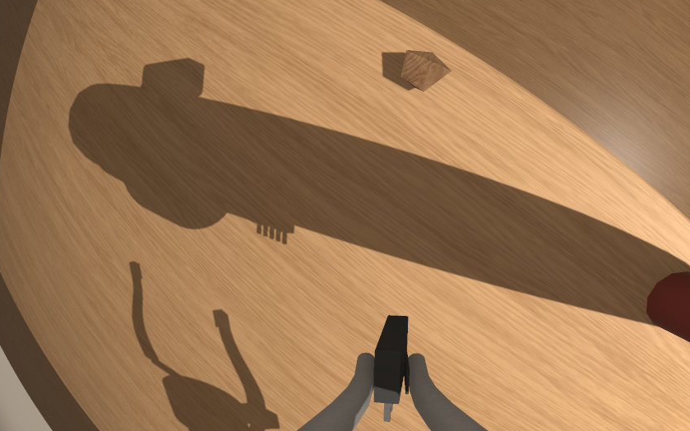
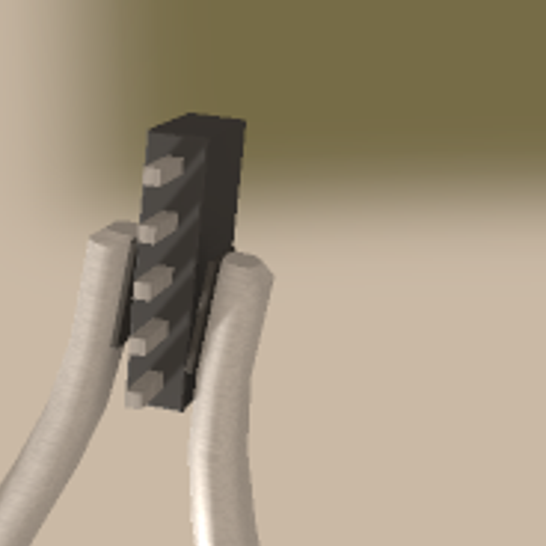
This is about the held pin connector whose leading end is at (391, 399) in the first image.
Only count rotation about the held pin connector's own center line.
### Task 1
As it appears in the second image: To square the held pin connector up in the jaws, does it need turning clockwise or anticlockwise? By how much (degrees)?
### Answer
clockwise, 6.5°
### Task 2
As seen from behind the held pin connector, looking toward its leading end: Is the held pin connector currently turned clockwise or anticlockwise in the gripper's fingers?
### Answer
clockwise
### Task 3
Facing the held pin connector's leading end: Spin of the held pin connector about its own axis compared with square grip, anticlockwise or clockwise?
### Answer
anticlockwise
